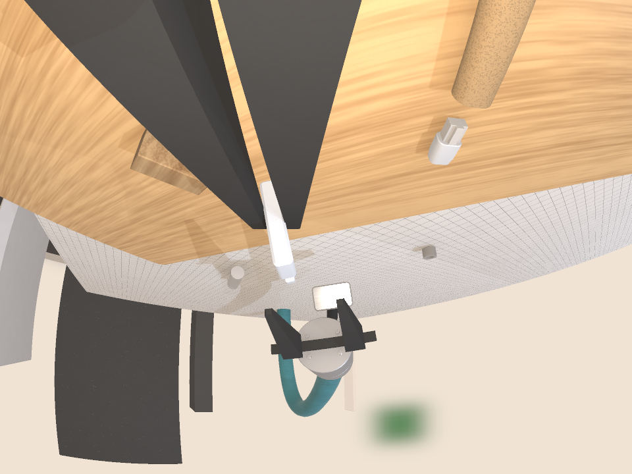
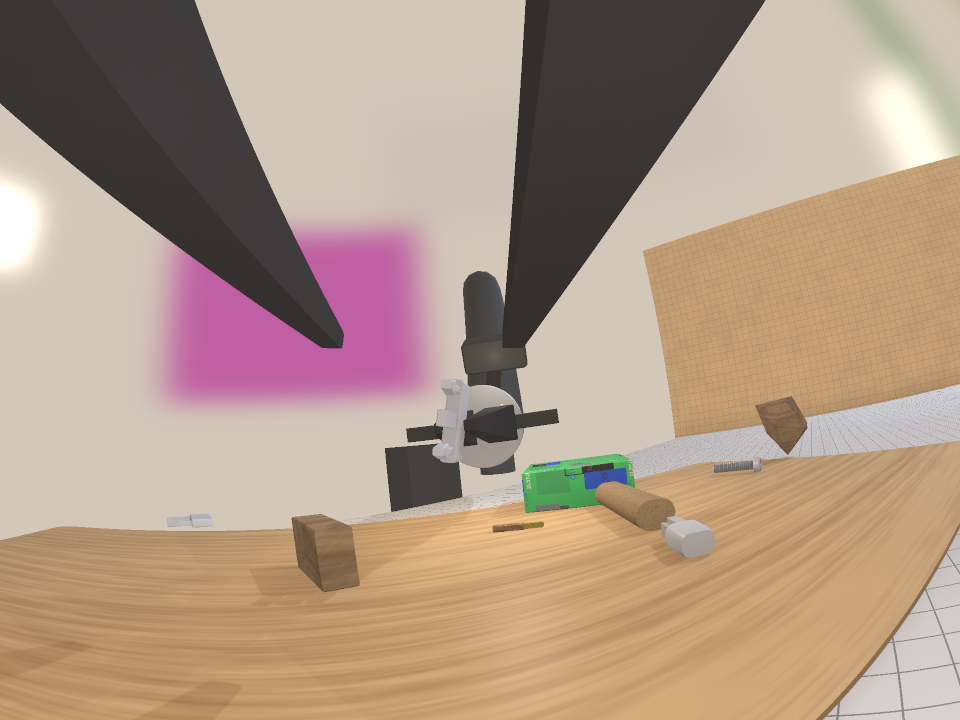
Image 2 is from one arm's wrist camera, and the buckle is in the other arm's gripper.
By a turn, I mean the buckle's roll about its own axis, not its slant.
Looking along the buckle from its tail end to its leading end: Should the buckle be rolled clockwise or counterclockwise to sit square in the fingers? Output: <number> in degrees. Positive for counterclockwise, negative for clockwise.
-13

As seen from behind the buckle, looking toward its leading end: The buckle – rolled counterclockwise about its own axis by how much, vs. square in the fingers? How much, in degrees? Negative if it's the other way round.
+13
